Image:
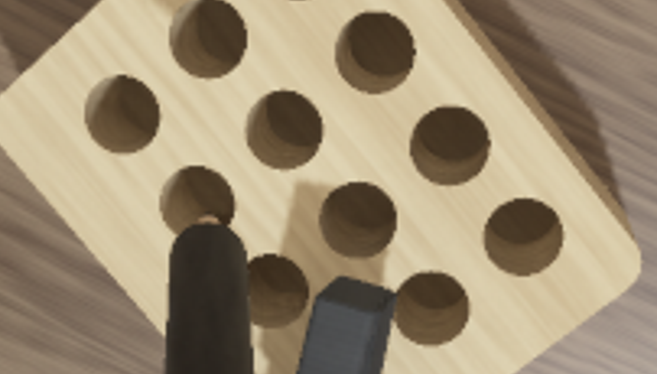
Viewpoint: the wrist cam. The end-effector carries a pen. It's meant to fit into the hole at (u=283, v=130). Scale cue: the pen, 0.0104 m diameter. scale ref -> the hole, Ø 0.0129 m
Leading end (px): [207, 216]
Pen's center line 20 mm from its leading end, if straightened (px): [182, 244]
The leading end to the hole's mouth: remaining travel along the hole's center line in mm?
Can't tell exactly when looking along the axis: about 28 to 56 mm. A look from the side would settle it.
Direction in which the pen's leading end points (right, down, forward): [-0.01, -0.50, 0.86]
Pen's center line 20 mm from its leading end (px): [208, 271]
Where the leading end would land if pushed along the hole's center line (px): [248, 171]
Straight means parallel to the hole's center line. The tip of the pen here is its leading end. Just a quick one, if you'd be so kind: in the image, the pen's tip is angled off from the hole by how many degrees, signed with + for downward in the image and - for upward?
-10°
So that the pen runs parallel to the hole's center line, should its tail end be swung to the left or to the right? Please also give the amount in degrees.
10 degrees left
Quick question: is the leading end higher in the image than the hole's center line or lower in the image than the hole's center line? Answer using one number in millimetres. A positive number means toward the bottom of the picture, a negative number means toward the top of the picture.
6.7
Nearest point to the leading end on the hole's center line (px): [248, 169]
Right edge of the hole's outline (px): [323, 131]
